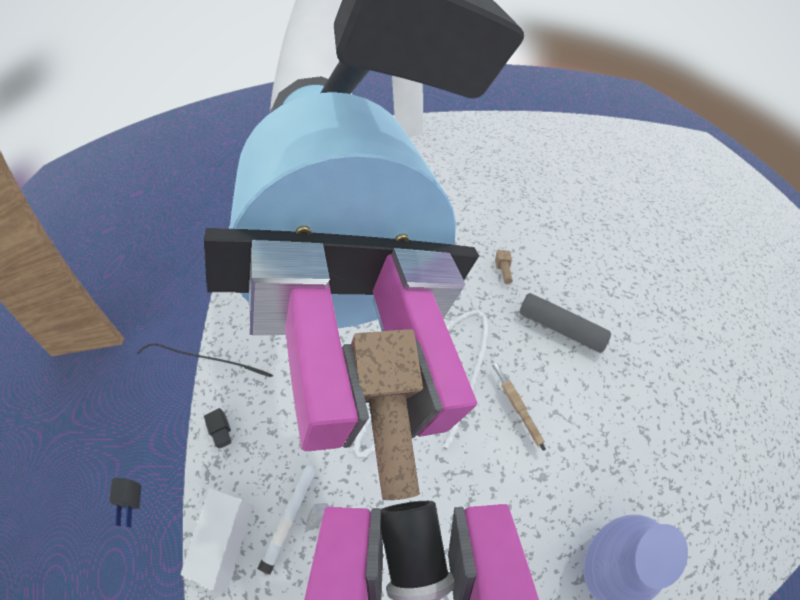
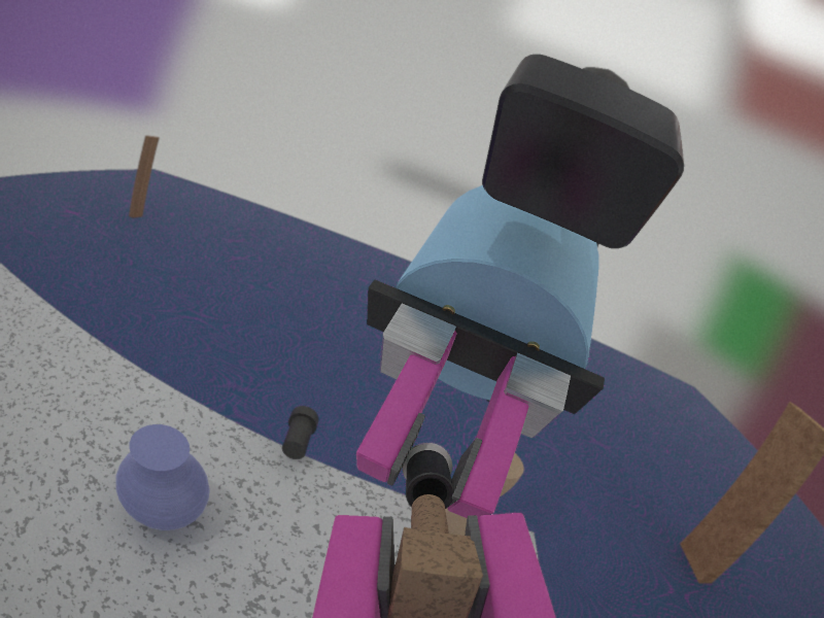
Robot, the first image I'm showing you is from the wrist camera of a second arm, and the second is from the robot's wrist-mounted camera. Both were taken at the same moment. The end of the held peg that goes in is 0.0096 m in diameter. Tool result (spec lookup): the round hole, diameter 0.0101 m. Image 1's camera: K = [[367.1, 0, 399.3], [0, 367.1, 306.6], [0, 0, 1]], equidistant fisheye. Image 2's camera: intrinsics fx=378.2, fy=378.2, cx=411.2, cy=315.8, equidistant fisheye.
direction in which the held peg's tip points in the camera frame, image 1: [0.14, 0.93, -0.34]
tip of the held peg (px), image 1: [401, 496]
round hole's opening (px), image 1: [406, 506]
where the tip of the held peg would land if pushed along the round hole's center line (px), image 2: [427, 505]
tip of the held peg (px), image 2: [428, 509]
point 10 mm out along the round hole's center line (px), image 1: [399, 467]
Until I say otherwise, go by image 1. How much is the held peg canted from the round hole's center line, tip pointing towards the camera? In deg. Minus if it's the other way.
-2
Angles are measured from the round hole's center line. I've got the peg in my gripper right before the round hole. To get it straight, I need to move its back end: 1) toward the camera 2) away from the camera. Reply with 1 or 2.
2
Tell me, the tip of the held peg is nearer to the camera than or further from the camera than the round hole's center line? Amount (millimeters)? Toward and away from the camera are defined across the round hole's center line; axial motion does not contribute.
3.6 mm further
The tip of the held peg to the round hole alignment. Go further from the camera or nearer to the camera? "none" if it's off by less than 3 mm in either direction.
nearer
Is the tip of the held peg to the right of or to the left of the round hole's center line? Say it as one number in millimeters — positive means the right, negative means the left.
-0.9
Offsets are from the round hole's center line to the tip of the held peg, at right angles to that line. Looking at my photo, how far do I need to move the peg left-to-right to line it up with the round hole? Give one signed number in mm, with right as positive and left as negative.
+0.9 mm
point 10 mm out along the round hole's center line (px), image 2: [431, 511]
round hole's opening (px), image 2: [430, 494]
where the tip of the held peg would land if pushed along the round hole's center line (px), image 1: [402, 504]
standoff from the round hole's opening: 2.2 mm
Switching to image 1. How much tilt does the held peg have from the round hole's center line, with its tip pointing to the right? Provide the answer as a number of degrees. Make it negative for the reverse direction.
-1
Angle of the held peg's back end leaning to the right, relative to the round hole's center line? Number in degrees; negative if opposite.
1
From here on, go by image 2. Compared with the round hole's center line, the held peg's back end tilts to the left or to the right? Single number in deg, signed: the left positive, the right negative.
0
